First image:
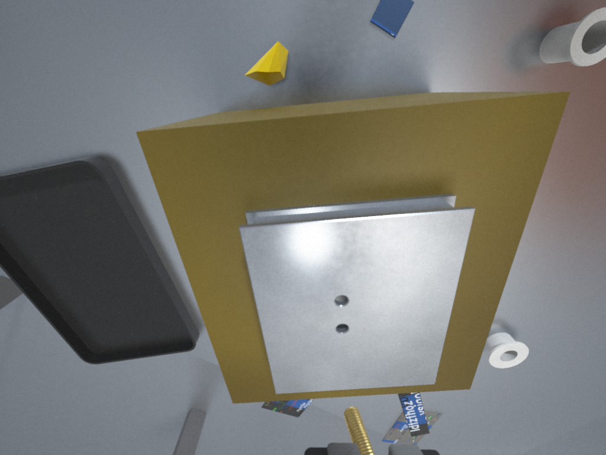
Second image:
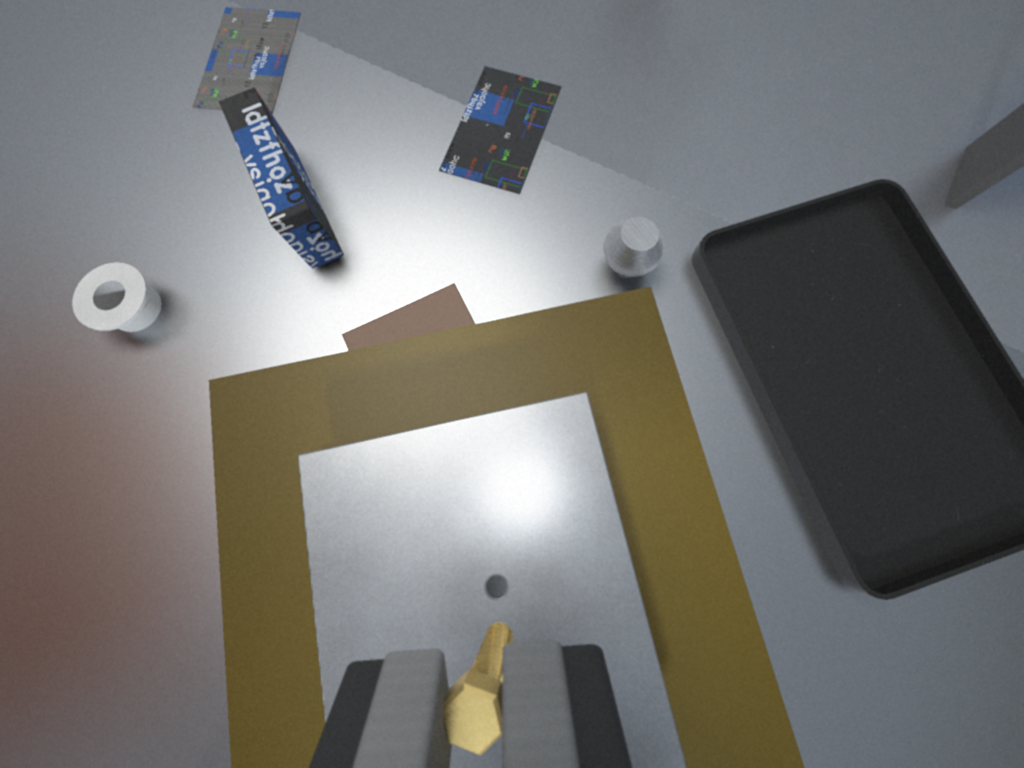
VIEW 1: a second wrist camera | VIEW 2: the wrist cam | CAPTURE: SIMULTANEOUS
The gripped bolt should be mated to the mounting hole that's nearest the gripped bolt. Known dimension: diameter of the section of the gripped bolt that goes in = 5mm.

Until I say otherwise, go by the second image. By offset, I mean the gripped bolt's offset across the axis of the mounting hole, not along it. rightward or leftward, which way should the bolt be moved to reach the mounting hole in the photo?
leftward

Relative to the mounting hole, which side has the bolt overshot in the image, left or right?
Right

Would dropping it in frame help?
No

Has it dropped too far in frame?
Yes

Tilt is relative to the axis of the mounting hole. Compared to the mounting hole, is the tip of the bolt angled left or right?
Right.

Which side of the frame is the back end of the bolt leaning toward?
Left

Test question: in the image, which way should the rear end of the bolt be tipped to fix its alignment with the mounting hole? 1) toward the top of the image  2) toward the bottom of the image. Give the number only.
1
